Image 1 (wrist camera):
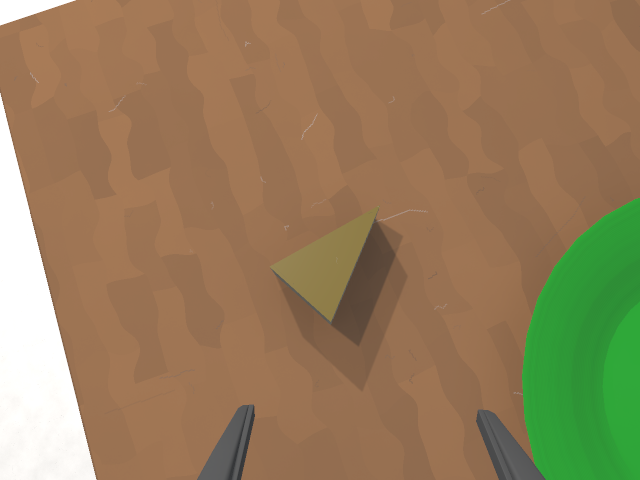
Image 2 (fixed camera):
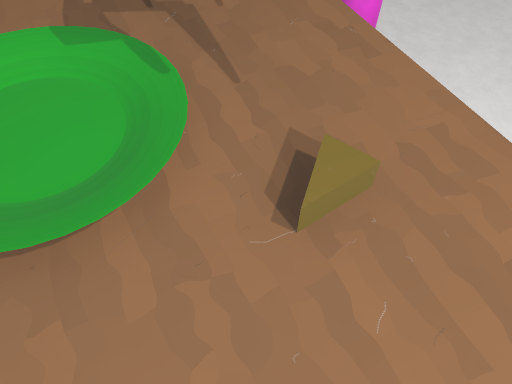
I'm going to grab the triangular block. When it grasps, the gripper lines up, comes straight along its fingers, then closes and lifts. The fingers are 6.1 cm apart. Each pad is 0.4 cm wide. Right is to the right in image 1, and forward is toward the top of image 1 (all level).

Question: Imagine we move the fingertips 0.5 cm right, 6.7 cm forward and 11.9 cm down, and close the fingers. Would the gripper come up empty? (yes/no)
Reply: yes
